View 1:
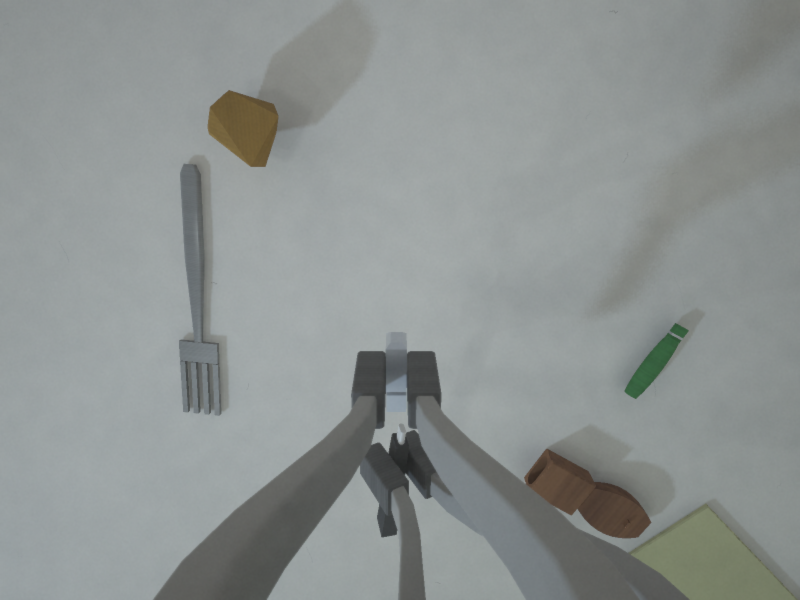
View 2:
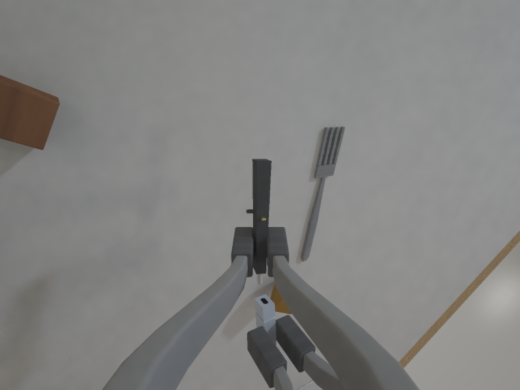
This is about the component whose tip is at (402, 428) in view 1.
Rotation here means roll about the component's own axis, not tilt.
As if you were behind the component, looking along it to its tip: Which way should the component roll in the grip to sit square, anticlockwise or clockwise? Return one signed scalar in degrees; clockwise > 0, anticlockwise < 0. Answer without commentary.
+14
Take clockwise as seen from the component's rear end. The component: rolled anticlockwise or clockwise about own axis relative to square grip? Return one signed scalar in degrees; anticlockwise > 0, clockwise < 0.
+14
